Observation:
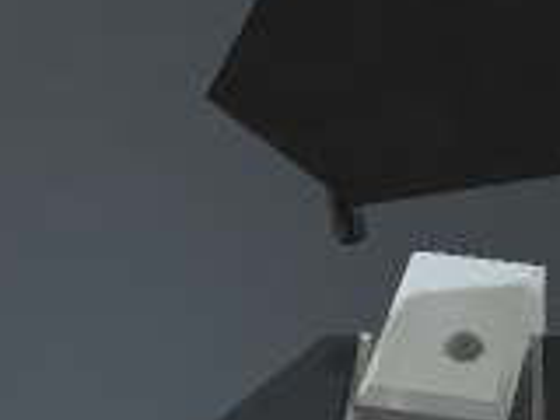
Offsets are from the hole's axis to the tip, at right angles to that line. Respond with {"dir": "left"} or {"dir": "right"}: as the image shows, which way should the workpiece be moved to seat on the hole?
{"dir": "right"}
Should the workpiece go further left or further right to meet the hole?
right
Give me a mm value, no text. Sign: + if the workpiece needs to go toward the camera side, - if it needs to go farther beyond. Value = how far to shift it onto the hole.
12.3
